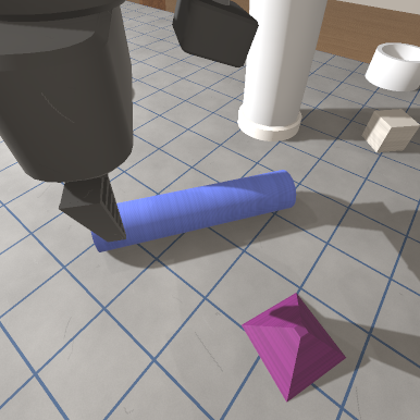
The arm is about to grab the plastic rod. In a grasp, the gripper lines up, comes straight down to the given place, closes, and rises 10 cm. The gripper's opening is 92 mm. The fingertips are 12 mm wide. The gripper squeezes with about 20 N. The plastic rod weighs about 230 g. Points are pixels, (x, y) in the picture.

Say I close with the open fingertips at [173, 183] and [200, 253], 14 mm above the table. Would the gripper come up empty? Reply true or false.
false
